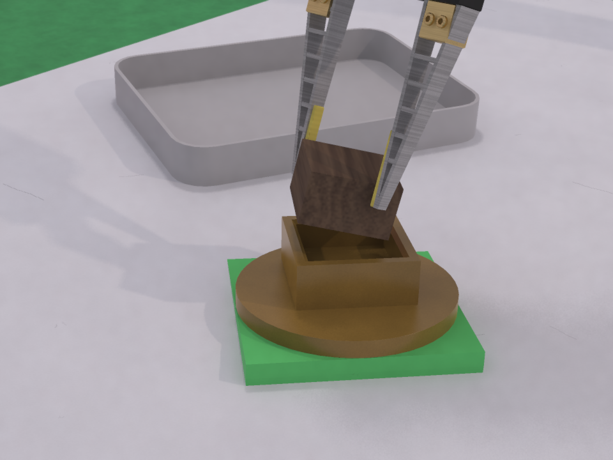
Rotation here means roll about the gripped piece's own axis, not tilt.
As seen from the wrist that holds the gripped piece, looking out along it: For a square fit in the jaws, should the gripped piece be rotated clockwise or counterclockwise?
Counterclockwise

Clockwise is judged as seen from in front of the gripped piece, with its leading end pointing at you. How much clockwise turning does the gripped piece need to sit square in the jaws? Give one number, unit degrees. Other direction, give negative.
30
